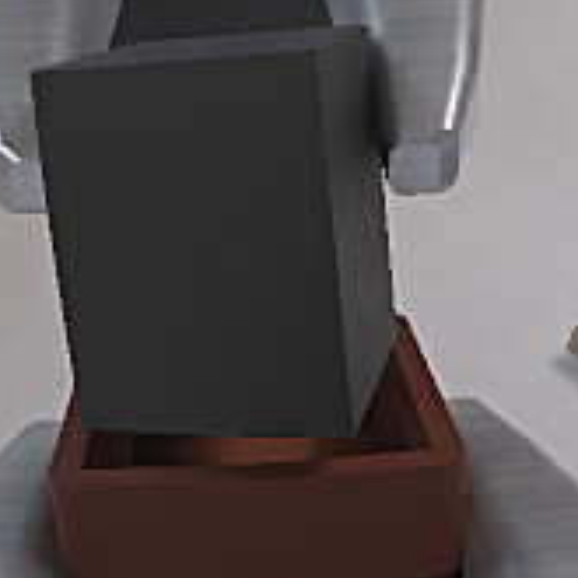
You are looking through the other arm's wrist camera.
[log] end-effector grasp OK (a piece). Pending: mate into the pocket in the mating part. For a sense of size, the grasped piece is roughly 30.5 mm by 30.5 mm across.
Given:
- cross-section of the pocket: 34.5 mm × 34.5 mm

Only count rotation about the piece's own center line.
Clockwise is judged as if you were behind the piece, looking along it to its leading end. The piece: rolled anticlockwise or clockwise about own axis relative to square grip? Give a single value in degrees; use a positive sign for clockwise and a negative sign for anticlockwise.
17

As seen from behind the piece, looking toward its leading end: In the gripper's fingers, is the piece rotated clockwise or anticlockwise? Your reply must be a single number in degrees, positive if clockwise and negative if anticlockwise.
17

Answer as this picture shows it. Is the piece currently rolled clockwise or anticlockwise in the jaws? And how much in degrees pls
Clockwise, 17 degrees

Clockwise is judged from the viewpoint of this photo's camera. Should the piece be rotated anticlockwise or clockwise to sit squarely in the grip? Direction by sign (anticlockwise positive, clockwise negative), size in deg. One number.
17
